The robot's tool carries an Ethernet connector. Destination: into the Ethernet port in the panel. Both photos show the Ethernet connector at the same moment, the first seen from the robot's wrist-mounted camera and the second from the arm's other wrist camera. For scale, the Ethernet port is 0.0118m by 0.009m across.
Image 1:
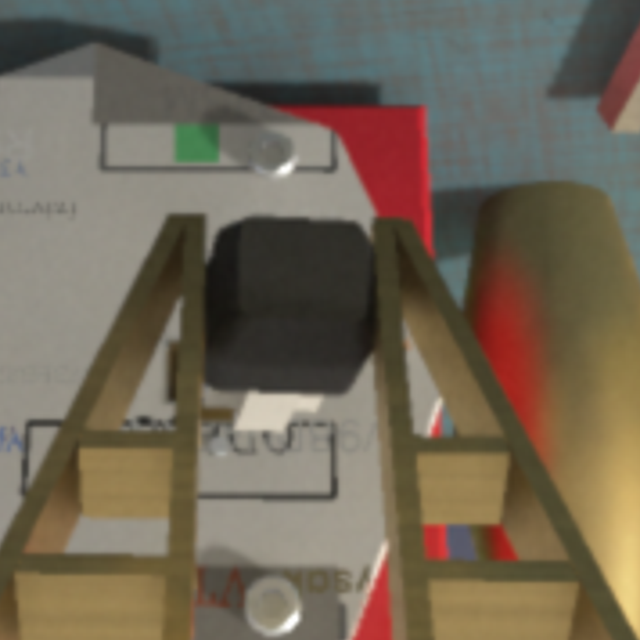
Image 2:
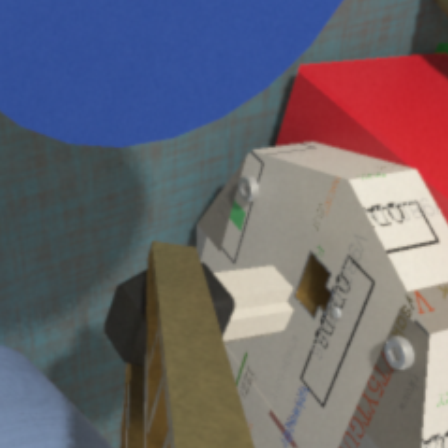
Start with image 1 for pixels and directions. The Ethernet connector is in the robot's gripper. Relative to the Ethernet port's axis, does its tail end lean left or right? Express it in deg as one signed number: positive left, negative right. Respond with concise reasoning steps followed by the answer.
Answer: Leading end at (259, 377)
30 mm back along its center line: (298, 279)
If it were straight, that would be at (258, 266)
The difference has a component of 39.8 px right
At about 11.47 px/mm, that's 39.8 / 11.47 = 3.5 mm
Its tail end leans asin(3.5 / 30) = 7° that way, so its leading end points left
=> -7

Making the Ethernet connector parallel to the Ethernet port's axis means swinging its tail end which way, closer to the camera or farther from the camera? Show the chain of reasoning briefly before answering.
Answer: Leading end at (259, 377)
30 mm back along its center line: (298, 279)
If it were straight, that would be at (258, 266)
The difference has a component of 13.7 px closer to the camera
At about 10.77 px/mm, that's 13.7 / 10.77 = 1.3 mm
Its tail end leans asin(1.3 / 30) = 2° that way, so its leading end points farther from the camera
=> Farther

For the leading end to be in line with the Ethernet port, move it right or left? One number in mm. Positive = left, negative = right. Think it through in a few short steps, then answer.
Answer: Leading end at (259, 377), Ethernet port at (220, 371)
Gap along the axis ≈ 14.6 mm
Pushed straight in, it lands at (259, 421)
Its miss has a component of 37.1 px right
Scale that way ≈ 9.04 px/mm
Offset = 37.1 / 9.04 = 4.1 mm
=> 4.1

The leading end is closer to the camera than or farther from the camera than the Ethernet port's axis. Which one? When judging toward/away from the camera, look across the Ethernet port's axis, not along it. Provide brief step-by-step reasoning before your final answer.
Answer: Image 1: leading end at (259, 377), Ethernet port at (220, 371)
Image 2: leading end at (272, 300), Ethernet port at (312, 285)
Let g be the gap along the axis, d the offset away from image 1's camera, and s the offset to the right in image 1
s ≈ 4.1 mm
In image 1 it looks -0.9 mm out along the axis: 0.32 g + 0.95 d - 0.03 s = -0.9
In image 2 it looks 7.8 mm out along the axis: 0.81 g + 0.41 d - 0.42 s = 7.8
Solving: g = 14.7 mm, d = -5.8 mm
=> Closer
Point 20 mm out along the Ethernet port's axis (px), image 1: (216, 307)
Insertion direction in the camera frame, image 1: [0.01, 0.48, 0.88]
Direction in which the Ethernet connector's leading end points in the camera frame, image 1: [-0.11, 0.44, 0.89]
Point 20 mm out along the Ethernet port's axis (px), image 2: (228, 303)
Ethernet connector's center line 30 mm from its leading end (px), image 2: (136, 321)
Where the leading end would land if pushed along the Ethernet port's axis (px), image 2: (335, 286)
